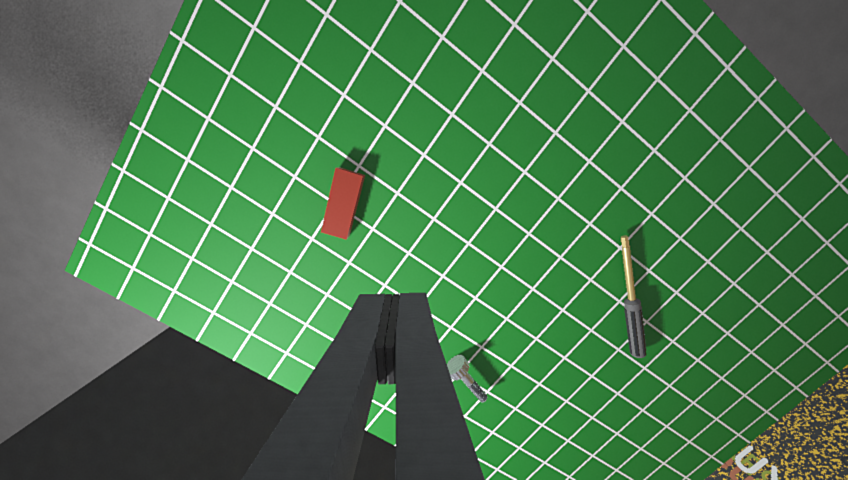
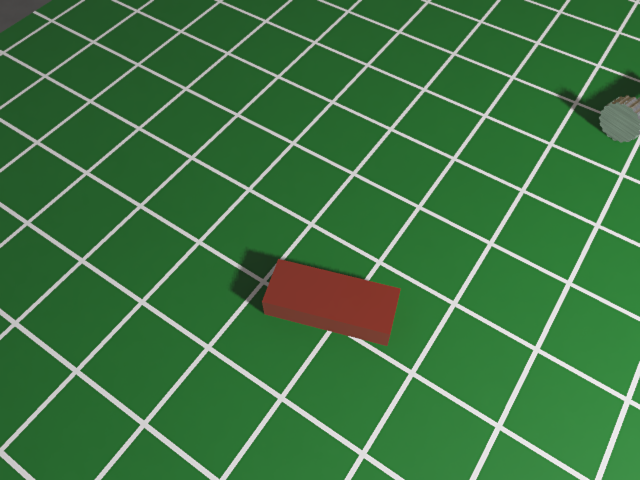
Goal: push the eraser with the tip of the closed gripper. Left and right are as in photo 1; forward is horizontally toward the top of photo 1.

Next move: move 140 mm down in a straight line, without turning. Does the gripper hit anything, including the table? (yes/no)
no
